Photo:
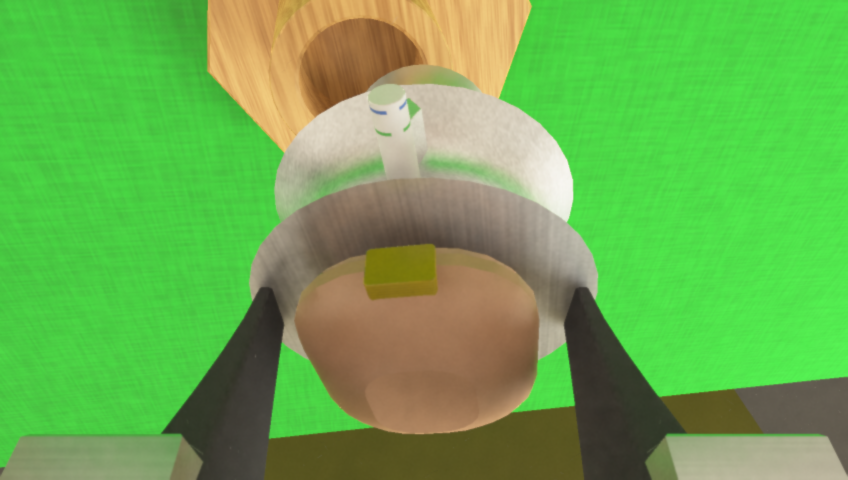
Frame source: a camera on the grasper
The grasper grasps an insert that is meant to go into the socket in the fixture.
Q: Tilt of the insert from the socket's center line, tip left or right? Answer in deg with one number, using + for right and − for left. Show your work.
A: Tip at (423, 122)
50 mm back along its center line: (423, 294)
If it were straight, that would be at (468, 267)
The difference has a component of 48.7 px left
At about 5.89 px/mm, that's 48.7 / 5.89 = 8.3 mm
Its back end leans asin(8.3 / 50) = 10° that way, so its tip points right
Answer: 10
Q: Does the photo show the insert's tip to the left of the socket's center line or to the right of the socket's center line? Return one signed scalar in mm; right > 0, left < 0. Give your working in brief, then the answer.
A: Tip at (423, 122), socket at (363, 84)
Gap along the axis ≈ 16.8 mm
Pushed straight in, it lands at (414, 90)
Its miss has a component of 48.0 px right
Scale that way ≈ 3.93 px/mm
Offset = 48.0 / 3.93 = 12.2 mm
Answer: 12.2
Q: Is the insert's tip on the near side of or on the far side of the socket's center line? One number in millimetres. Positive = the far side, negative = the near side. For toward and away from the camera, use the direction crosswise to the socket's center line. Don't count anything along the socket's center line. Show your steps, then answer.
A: Tip at (423, 122), socket at (363, 84)
Gap along the axis ≈ 16.8 mm
Pushed straight in, it lands at (414, 90)
Its miss has a component of 17.5 px to the far side
Scale that way ≈ 3.68 px/mm
Offset = 17.5 / 3.68 = 4.8 mm
Answer: 4.8
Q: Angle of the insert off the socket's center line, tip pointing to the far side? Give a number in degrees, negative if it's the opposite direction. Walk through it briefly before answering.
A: If it were straight, the insert would be seen about 30° from end-on
It's seen about 36° from end-on
Its back end leans 36 - 30 = 6° to the far side, so its tip points to the near side
Answer: -6
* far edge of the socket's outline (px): (377, 137)
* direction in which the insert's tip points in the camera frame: [0.00, -0.74, 0.67]
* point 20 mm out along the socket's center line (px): (369, 122)
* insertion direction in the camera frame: [-0.15, -0.65, 0.75]
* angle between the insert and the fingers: 0°
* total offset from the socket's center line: 13.1 mm
